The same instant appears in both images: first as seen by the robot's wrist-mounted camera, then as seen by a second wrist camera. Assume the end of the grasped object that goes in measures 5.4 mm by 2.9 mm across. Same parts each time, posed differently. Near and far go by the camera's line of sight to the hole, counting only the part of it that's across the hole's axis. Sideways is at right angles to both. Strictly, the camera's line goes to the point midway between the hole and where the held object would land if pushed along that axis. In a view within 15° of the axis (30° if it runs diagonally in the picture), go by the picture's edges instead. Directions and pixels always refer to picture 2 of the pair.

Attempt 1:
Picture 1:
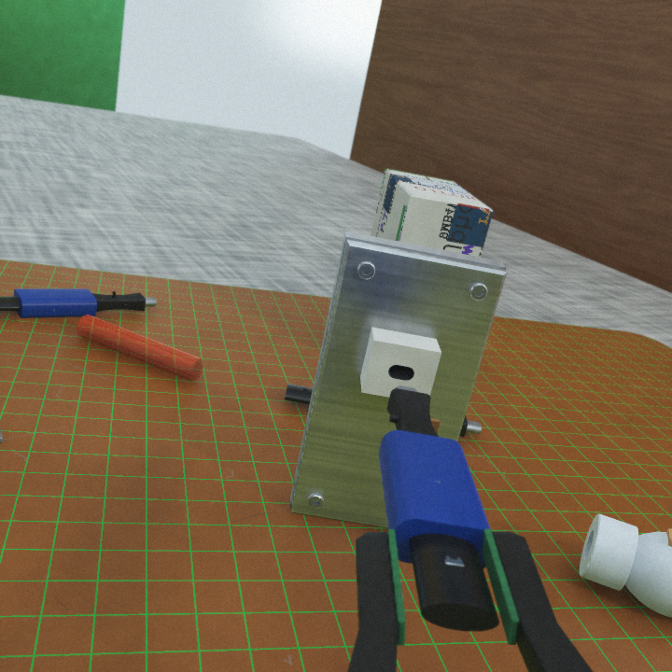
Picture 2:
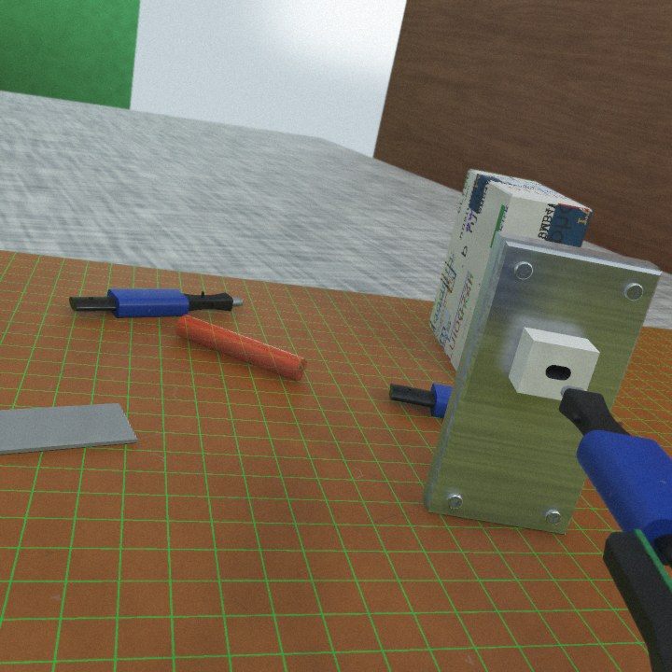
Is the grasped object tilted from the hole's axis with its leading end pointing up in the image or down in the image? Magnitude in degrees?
0 degrees
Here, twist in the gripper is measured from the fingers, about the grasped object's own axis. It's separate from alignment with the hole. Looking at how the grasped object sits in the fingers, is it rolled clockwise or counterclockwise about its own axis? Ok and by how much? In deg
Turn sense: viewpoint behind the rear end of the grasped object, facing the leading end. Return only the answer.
clockwise, 11 degrees
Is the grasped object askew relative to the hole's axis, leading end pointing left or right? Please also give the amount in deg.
0 degrees
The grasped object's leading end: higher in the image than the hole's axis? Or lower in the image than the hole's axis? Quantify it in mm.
0 mm
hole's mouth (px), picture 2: [558, 372]
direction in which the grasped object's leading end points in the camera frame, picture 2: [-0.01, -0.35, 0.94]

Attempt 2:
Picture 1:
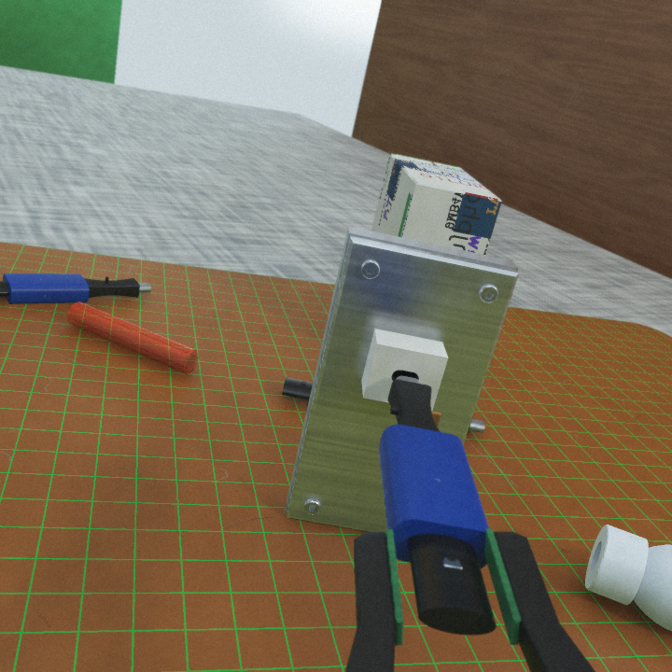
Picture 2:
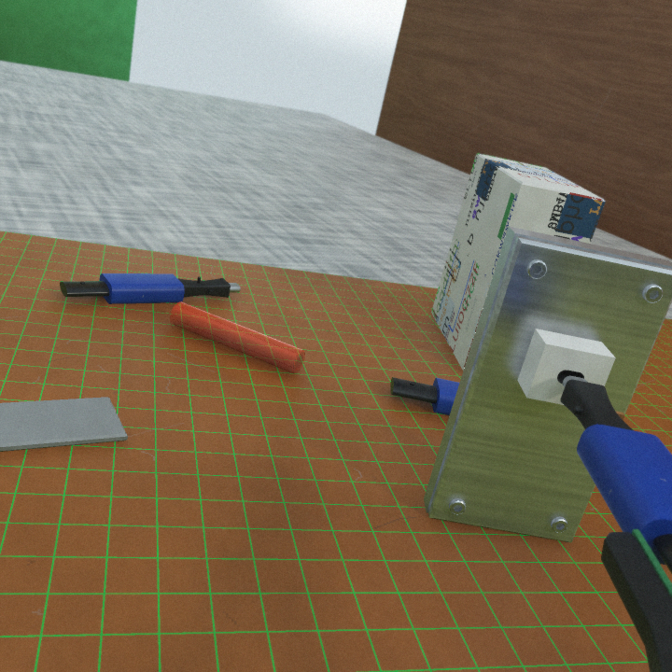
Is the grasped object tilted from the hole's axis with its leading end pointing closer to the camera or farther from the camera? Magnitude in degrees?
0 degrees
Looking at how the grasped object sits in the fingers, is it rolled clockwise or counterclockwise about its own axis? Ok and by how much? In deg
clockwise, 12 degrees
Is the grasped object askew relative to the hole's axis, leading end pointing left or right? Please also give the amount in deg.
0 degrees
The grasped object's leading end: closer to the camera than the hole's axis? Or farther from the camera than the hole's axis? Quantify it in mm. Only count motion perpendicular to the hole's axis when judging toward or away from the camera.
0 mm
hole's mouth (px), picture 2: [570, 378]
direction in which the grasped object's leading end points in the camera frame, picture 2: [0.00, -0.39, 0.92]

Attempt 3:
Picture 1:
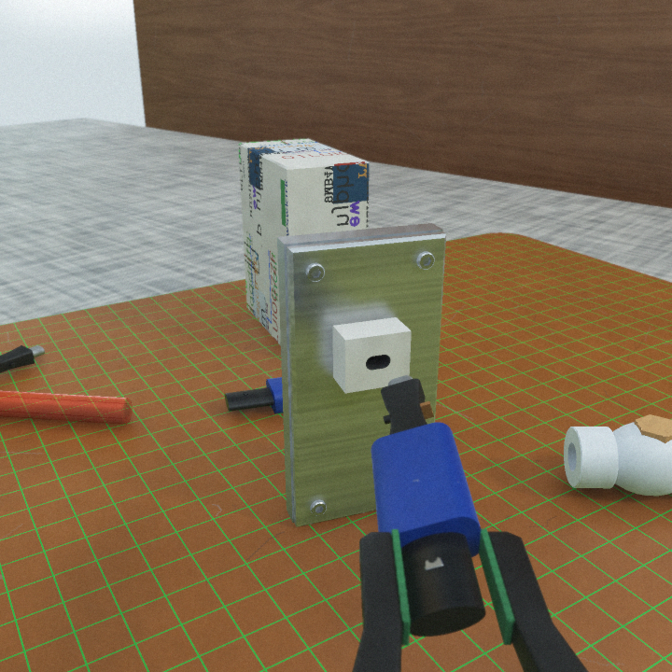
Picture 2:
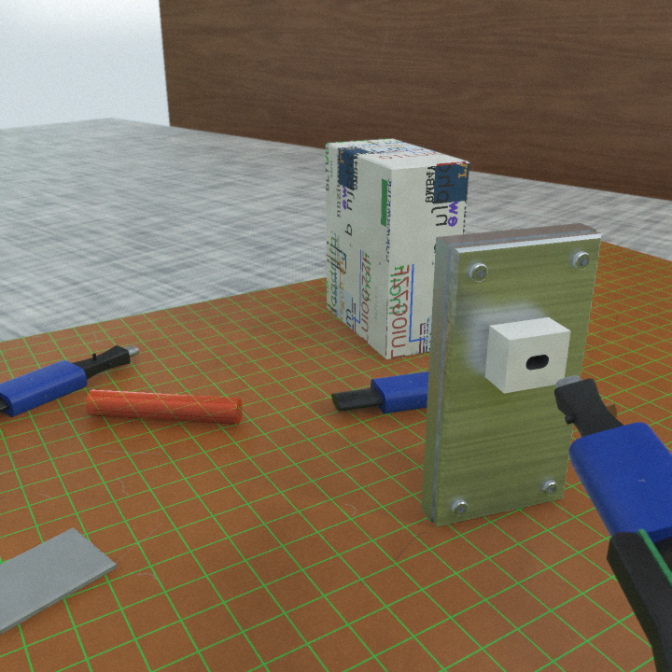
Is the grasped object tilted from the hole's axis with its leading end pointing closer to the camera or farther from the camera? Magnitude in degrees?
farther, 15 degrees
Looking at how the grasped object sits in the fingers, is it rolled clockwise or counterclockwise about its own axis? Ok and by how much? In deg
counterclockwise, 18 degrees
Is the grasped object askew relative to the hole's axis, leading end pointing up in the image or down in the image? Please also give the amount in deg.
up, 11 degrees
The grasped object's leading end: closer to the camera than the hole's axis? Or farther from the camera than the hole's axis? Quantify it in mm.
farther, 1 mm
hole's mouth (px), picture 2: [537, 362]
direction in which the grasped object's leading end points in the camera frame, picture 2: [0.00, -0.39, 0.92]

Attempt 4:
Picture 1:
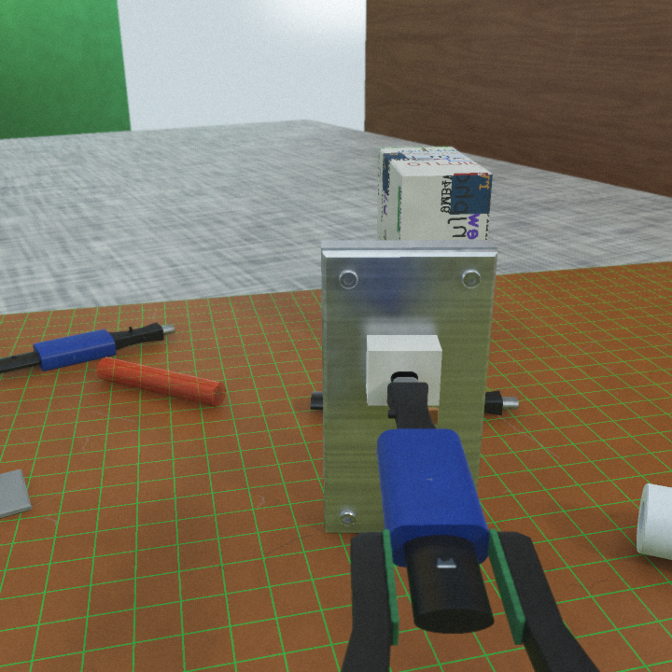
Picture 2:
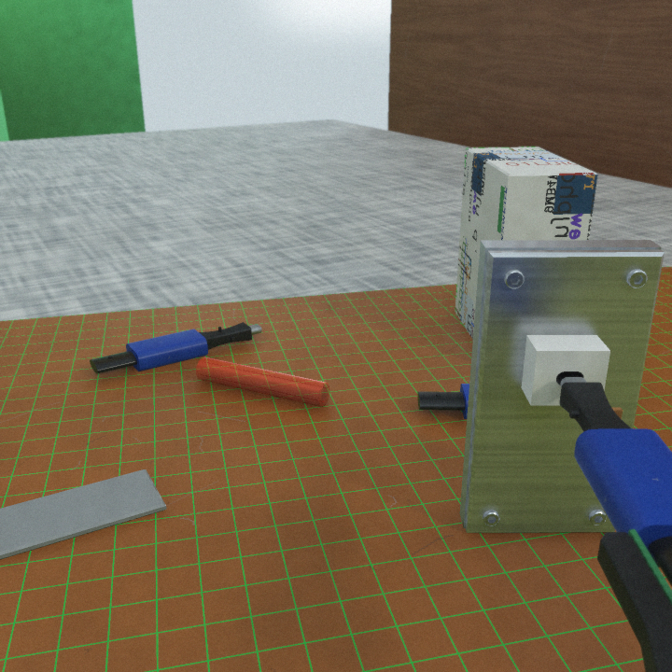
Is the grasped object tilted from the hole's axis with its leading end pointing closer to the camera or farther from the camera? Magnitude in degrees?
0 degrees
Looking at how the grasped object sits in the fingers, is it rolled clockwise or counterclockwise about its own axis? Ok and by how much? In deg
0 degrees
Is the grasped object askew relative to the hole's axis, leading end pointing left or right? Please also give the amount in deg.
0 degrees
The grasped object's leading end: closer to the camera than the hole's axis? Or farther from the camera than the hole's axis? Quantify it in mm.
0 mm
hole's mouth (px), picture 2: [569, 378]
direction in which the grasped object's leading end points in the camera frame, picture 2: [0.00, -0.39, 0.92]

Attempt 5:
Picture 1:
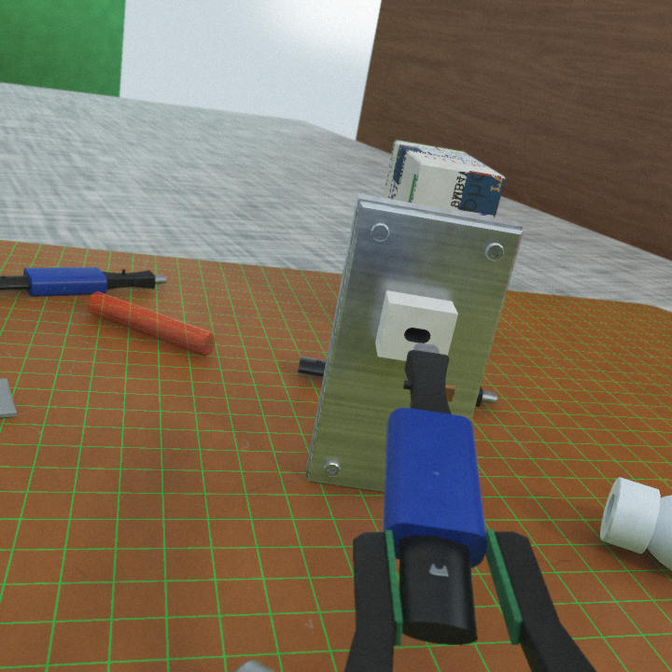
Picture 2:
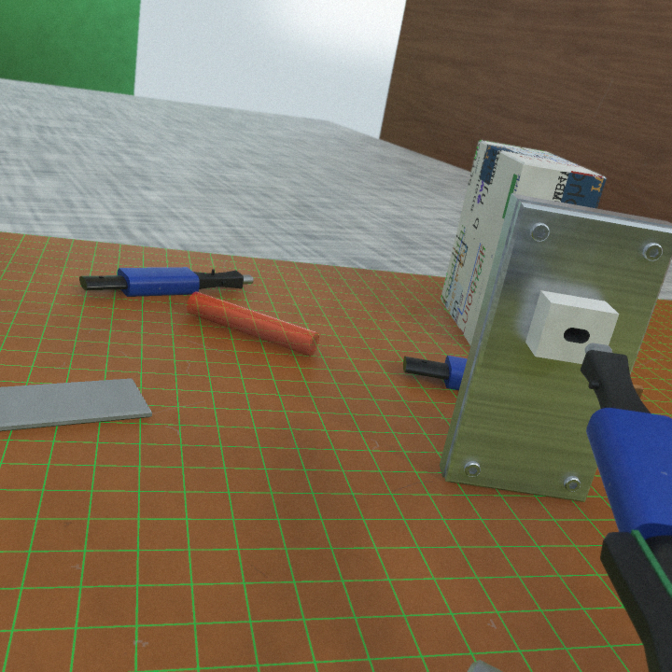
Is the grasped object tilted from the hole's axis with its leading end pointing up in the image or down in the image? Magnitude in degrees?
up, 10 degrees
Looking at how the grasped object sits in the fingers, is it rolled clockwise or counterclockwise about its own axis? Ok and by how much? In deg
clockwise, 7 degrees
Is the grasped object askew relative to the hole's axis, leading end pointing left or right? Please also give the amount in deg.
right, 5 degrees
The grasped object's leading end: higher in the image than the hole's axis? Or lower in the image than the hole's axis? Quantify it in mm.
higher, 2 mm
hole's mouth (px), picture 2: [576, 335]
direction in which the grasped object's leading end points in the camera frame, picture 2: [0.08, -0.52, 0.85]
